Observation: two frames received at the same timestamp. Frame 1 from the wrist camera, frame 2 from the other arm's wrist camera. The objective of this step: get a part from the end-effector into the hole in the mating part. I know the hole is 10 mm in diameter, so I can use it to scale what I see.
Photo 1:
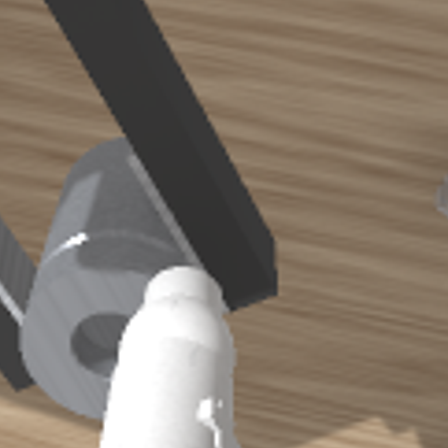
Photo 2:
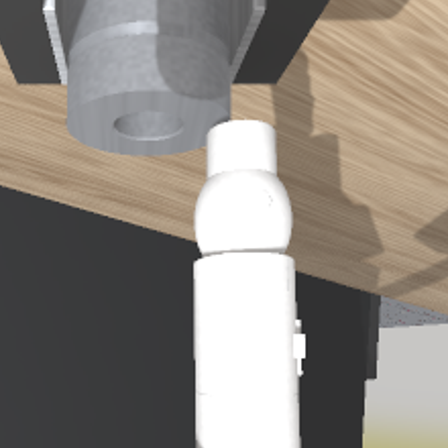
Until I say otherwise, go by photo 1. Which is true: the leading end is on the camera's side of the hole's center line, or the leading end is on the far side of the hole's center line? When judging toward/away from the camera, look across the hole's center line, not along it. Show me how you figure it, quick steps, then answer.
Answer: Photo 1: leading end at (183, 298), hole at (111, 347)
Photo 2: leading end at (240, 132), hole at (148, 126)
Let g be the gap along the axis, d the offset away from photo 1's camera, and s the offset to the right in photo 1
s ≈ 7.9 mm
In photo 1 it looks -7.4 mm out along the axis: 0.57 g + 0.82 d - 0.03 s = -7.4
In photo 2 it looks 1.0 mm out along the axis: 0.92 g + 0.31 d + 0.23 s = 1.0
Solving: g = 2.7 mm, d = -10.6 mm
=> Camera's side
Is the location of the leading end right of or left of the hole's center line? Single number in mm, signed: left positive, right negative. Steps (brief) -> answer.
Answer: Leading end at (183, 298), hole at (111, 347)
Gap along the axis ≈ 2.7 mm
Pushed straight in, it lands at (185, 287)
Its miss has a component of 63.3 px right
Scale that way ≈ 8.05 px/mm
Offset = 63.3 / 8.05 = 7.9 mm
=> -7.9
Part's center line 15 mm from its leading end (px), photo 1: (174, 370)
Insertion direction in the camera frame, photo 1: [0.12, -0.60, 0.79]
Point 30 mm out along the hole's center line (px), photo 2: (149, 334)
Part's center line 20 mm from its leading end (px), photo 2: (243, 276)
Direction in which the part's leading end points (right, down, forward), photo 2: [0.00, -0.99, 0.13]
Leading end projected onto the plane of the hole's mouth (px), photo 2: (240, 114)
